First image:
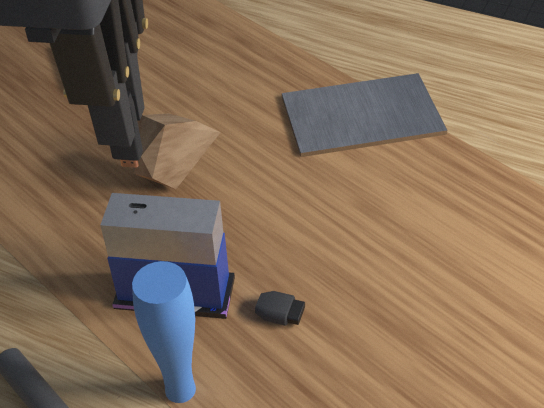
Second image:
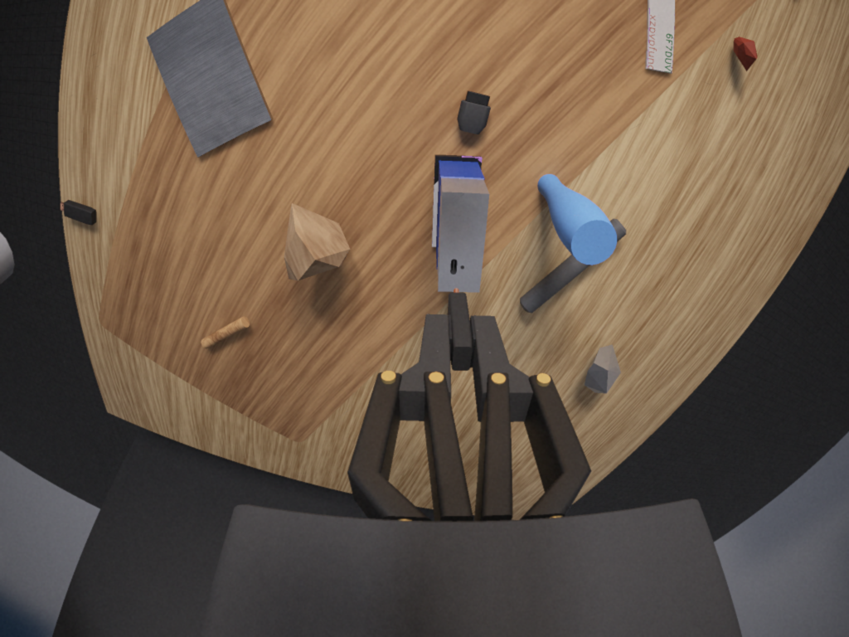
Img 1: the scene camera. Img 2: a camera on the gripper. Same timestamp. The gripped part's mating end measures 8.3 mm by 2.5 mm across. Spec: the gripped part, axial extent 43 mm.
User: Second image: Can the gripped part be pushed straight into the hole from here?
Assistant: Yes. It's lined up and straight, so slide it straight in.
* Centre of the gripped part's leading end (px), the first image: (130, 165)
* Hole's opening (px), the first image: (137, 205)
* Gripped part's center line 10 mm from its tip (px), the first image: (126, 150)
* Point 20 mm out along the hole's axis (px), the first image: (131, 176)
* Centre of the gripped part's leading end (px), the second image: (455, 295)
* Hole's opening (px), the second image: (453, 266)
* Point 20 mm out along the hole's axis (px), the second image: (455, 287)
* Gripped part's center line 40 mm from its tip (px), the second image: (461, 354)
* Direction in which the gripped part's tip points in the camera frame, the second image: [0.00, -0.59, 0.81]
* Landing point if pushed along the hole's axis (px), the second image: (453, 266)
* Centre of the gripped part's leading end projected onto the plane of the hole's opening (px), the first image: (138, 205)
